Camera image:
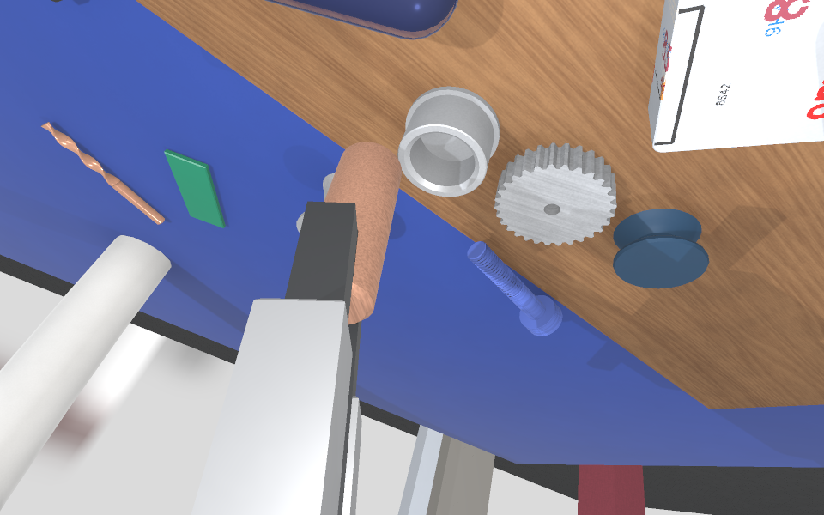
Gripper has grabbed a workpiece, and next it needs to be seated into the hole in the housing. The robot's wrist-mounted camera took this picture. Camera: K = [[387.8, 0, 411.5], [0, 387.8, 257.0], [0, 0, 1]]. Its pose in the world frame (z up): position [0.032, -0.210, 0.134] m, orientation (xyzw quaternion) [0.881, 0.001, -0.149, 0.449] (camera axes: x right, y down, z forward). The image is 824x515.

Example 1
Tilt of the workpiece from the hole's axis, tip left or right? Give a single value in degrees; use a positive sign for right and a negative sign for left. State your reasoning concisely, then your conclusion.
Tip at x=371, y=165
20 mm back along its center line: x=361, y=200
If it were straight, that would be at x=354, y=202
The difference has a component of 6.8 px right
At about 2.82 px/mm, that's 6.8 / 2.82 = 2.4 mm
Its back end leans asin(2.4 / 20) = 7° that way, so its tip points left
Answer: -7
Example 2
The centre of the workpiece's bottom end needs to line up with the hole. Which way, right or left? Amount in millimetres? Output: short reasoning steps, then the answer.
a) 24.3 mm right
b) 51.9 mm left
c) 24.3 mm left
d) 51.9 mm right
Tip at x=371, y=165, hole at x=440, y=164
Gap along the axis ≈ 5.1 mm
Pushed straight in, it lands at x=376, y=157
Its miss has a component of 62.7 px left
Scale that way ≈ 2.58 px/mm
Offset = 62.7 / 2.58 = 24.3 mm
Answer: a
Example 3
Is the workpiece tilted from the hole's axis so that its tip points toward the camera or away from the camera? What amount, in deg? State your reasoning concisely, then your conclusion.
If it were straight, the workpiece would be seen about 46° from end-on
It's seen about 39° from end-on
Its back end leans 46 - 39 = 7° toward the camera, so its tip points away from the camera
Answer: Away, 7 deg
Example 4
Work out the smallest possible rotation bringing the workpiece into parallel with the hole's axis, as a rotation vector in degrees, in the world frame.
[4, -9, 0]
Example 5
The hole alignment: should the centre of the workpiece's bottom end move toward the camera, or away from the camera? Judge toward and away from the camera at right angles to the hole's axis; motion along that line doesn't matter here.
Toward
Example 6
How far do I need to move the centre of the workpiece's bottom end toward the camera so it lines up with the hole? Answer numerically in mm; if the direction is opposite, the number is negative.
10.3
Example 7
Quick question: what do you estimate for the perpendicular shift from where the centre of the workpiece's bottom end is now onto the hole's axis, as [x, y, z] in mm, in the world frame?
[26.4, -1.2, 0.0]
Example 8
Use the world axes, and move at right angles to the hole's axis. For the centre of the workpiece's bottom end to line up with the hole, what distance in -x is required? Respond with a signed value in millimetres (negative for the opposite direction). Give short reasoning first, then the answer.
Move right ≈ 24.3 mm, along [0.90, -0.43, 0.00]
Move away from the camera ≈ -10.3 mm, along [-0.43, -0.90, 0.00]
x: 24.3 × 0.9 + -10.3 × -0.43 = 26.3 mm
Answer: -26.3
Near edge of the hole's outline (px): x=453, y=140
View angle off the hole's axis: 42 deg
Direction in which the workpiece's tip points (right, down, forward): [0.11, -0.76, 0.64]
